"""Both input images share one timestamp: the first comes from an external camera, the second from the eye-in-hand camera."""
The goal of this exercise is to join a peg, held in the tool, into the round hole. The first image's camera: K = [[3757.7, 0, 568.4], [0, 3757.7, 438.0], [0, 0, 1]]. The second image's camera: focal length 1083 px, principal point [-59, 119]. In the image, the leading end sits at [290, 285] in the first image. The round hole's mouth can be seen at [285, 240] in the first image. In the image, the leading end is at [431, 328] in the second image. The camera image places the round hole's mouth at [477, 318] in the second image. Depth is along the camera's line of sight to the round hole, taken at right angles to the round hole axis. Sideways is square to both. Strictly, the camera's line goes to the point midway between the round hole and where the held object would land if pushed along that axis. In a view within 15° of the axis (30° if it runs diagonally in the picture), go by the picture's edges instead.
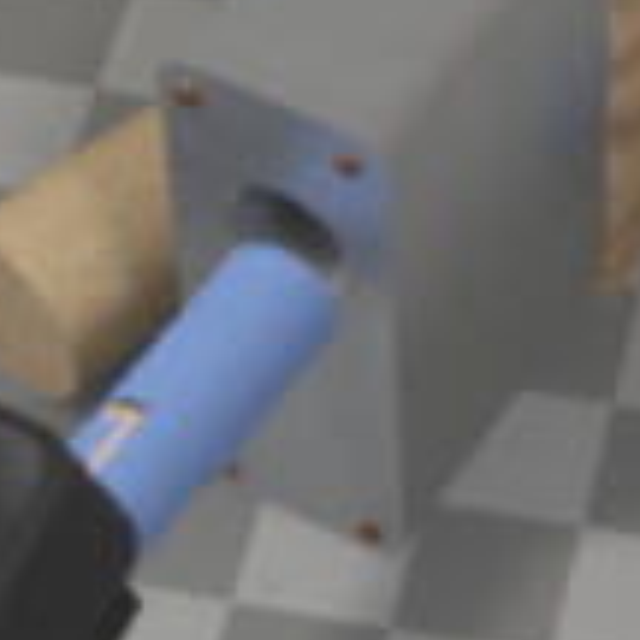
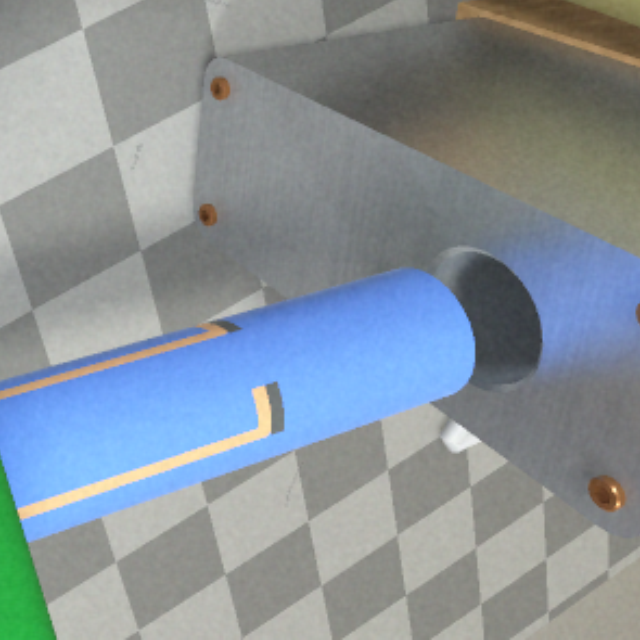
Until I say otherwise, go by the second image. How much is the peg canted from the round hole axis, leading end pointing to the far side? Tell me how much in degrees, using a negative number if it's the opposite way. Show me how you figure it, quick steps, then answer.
Leading end at [431, 328]
50 mm back along its center line: [125, 424]
If it were straight, that would be at [119, 418]
The difference has a component of 3.7 px to the near side
At about 3.71 px/mm, that's 3.7 / 3.71 = 1.0 mm
Its rear end leans asin(1.0 / 50) = 1° that way, so its leading end points to the far side
So: +1

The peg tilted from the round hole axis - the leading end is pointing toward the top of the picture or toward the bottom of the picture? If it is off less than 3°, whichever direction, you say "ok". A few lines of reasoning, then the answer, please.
Leading end at [431, 328]
50 mm back along its center line: [125, 424]
If it were straight, that would be at [119, 418]
The difference has a component of 7.3 px toward the bottom of the picture
At about 8.65 px/mm, that's 7.3 / 8.65 = 0.8 mm
Its rear end leans asin(0.8 / 50) = 1° that way, so its leading end points toward the top of the picture
So: ok

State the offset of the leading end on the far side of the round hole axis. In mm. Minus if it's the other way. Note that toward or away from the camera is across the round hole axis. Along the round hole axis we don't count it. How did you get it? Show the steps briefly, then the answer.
The second image: leading end at [431, 328], round hole at [477, 318]
The first image: leading end at [290, 285], round hole at [285, 240]
Let g be the gap along the axis, d the offset away from the second image's camera, and s the offset downward in the second image
s ≈ -0.5 mm
In the second image it looks 6.0 mm out along the axis: 0.72 g + 0.7 d = 6.0
In the first image it looks 4.4 mm across the axis (right is positive): 0.94 d + 0.35 s = 4.4
Solving: g = 3.6 mm, d = 4.9 mm
So: +4.9

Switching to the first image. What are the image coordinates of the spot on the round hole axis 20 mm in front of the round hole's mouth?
[206, 338]

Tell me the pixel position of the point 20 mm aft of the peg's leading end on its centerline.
[211, 381]

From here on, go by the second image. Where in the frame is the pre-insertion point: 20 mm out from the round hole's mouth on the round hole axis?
[362, 352]

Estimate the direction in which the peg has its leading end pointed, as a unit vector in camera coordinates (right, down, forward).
[0.91, -0.16, 0.38]

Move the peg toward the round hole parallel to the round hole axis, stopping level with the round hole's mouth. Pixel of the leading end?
[450, 322]

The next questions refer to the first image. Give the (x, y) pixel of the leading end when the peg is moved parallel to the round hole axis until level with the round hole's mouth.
[304, 267]
